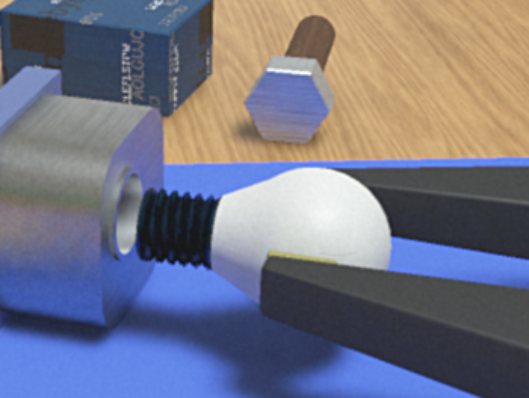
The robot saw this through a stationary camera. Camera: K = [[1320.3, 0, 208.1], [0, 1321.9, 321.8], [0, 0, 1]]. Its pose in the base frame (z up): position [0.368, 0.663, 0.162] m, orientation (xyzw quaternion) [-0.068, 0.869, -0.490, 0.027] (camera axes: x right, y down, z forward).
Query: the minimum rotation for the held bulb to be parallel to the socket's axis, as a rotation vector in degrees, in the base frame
[0, 1, -3]
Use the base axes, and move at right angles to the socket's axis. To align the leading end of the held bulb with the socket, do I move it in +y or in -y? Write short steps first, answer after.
Move down in the image ≈ -1.7 mm, along [0.06, 0.47, -0.88]
Move away from the camera ≈ 4.5 mm, along [-0.11, -0.88, -0.47]
y: -1.7 × 0.47 + 4.5 × -0.88 = -4.8 mm
=> -y
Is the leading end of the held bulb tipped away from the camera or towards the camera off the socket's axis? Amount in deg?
Towards, 3°
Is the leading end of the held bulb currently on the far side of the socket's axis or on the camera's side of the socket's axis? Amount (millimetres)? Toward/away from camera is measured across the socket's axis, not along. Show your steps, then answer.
Leading end at [144, 223], socket at [129, 213]
Gap along the axis ≈ 5.1 mm
Pushed straight in, it lands at [122, 220]
Its miss has a component of 5.9 px towards the camera
Scale that way ≈ 1.31 px/mm
Offset = 5.9 / 1.31 = 4.5 mm
=> Camera's side, 4.5 mm
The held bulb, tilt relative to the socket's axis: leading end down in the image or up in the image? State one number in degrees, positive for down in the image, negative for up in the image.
1
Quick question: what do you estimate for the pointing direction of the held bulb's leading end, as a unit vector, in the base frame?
[1.00, -0.08, 0.02]
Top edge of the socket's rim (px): [135, 173]
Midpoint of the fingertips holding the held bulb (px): [285, 237]
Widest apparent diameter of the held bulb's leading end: 69 px
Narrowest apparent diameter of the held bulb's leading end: 16 px
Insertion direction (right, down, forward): [-0.96, -0.16, 0.22]
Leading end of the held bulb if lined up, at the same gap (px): [151, 216]
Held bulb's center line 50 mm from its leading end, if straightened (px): [368, 256]
